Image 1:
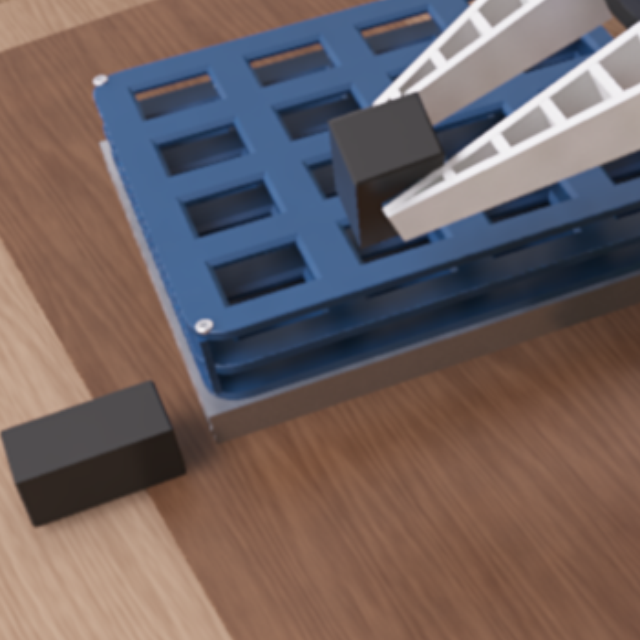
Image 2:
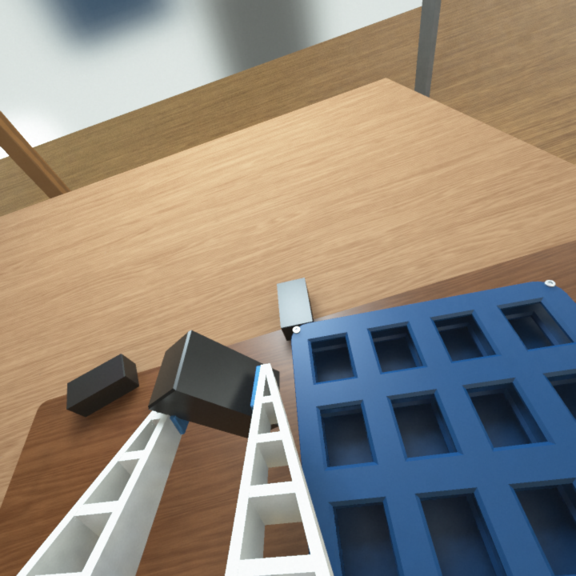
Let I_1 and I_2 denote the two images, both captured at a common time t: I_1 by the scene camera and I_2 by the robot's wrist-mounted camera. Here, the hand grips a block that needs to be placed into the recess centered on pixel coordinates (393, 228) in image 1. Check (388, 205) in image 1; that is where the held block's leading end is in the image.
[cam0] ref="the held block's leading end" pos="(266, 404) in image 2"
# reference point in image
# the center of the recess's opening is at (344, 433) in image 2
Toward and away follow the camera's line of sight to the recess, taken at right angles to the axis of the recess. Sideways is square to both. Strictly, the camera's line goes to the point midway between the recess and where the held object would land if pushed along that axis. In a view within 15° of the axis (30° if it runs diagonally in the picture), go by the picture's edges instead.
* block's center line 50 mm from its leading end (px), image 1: (386, 147)
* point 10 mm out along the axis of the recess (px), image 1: (390, 207)
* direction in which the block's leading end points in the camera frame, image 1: [-0.07, 0.25, 0.97]
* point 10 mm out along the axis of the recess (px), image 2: (343, 428)
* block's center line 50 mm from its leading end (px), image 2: (184, 373)
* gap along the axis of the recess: 39 mm
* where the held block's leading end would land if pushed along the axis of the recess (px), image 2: (283, 425)
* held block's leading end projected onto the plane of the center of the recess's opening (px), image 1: (403, 293)
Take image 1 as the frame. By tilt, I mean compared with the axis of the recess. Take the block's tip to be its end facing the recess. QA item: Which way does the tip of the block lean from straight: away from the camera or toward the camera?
The tip leans 33° away from the camera.
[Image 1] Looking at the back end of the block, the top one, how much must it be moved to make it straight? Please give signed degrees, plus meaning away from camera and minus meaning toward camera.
+33°
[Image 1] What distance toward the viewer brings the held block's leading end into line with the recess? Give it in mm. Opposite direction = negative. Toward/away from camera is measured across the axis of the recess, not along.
-39
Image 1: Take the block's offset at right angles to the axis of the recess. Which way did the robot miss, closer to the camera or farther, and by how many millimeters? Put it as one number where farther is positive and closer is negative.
-39 mm
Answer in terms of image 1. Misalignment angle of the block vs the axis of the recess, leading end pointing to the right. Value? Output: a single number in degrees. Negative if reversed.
-3
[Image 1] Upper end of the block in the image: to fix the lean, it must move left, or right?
left
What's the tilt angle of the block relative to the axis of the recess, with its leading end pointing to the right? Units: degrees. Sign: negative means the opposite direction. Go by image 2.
27
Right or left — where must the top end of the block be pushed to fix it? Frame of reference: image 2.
It must be pushed to the right.
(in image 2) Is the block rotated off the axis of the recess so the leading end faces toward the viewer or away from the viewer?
toward
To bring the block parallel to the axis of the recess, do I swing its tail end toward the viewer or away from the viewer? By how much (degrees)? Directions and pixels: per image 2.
toward, 19°
